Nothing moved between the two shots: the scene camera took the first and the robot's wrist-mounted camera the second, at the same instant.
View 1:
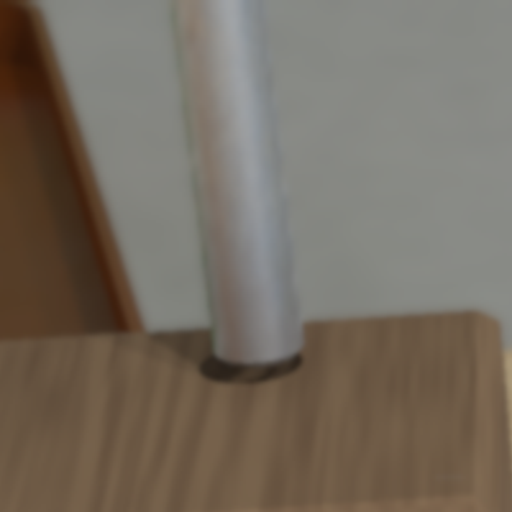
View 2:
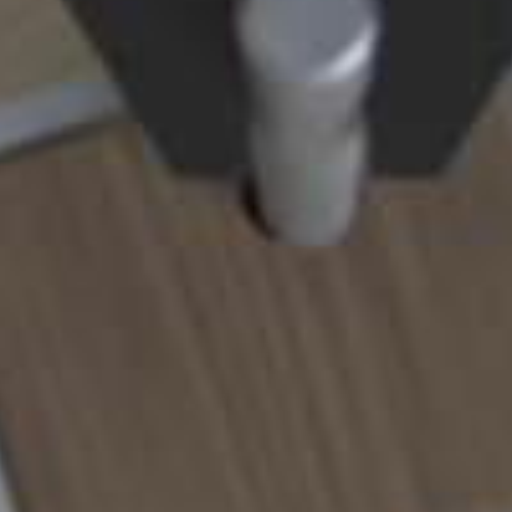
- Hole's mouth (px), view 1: (250, 364)
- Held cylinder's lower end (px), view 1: (259, 353)
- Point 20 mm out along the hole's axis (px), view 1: (222, 131)
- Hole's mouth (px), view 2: (289, 190)
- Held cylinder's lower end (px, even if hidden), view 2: (307, 203)
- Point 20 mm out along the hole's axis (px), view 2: (287, 148)
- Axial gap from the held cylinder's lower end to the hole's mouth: 1.5 mm
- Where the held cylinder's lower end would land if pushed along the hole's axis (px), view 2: (307, 206)
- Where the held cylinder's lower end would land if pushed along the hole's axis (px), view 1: (261, 371)

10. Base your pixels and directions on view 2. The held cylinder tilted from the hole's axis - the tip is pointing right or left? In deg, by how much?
0 degrees

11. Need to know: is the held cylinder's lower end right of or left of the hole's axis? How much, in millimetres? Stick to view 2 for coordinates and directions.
Right, 1.4 mm

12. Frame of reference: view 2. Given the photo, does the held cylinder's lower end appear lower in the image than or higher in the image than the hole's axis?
Lower
